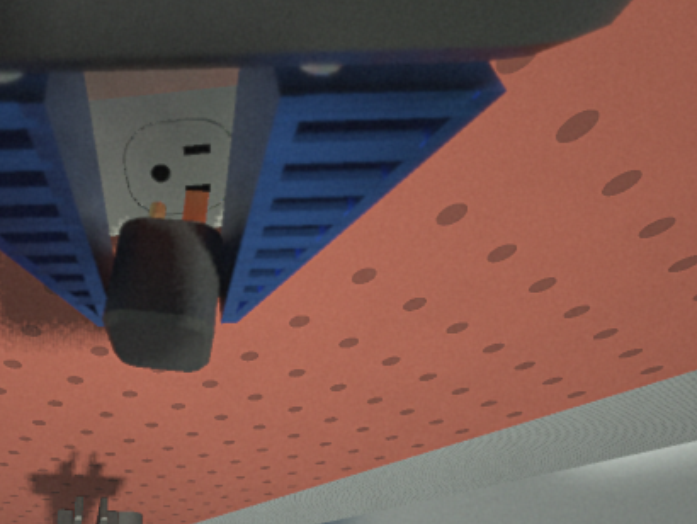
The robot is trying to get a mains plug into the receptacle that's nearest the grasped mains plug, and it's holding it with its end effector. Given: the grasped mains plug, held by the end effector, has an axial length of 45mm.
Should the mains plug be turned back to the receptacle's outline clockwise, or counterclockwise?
counterclockwise

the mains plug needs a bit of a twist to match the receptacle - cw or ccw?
ccw

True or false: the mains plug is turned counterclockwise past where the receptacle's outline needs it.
False

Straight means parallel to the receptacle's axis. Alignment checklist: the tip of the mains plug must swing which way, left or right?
left

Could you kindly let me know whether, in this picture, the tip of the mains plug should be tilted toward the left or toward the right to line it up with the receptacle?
The tip should be tilted toward the left.

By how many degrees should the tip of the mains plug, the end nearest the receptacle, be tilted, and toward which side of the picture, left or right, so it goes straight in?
8° to the left

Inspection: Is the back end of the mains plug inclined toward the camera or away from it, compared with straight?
The back end is inclined 10° away from the camera.

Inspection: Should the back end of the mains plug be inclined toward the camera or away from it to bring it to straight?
The back end should be inclined 10° toward the camera.

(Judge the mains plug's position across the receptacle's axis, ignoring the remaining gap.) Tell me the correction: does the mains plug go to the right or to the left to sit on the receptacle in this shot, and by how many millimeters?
To the right, 0.9 millimeters

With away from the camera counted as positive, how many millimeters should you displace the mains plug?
-1.9 mm

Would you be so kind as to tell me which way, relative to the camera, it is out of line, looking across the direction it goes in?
Away from the camera

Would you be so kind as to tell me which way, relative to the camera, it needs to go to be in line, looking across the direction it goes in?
Toward the camera
